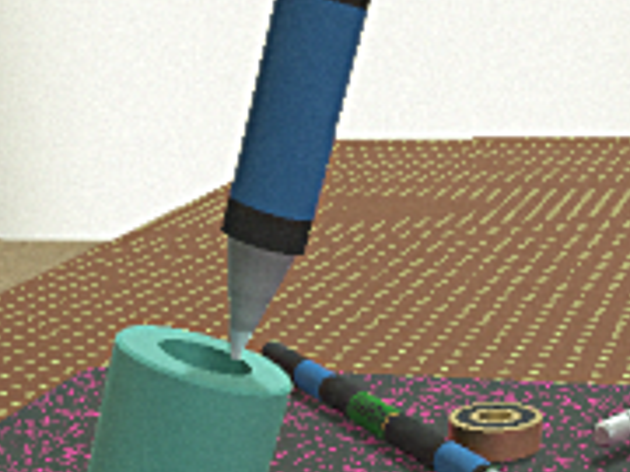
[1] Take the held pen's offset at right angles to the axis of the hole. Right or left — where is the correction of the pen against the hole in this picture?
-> Left
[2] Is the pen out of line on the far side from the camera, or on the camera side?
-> On the far side from the camera, 2 mm.
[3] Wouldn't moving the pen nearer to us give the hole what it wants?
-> Yes
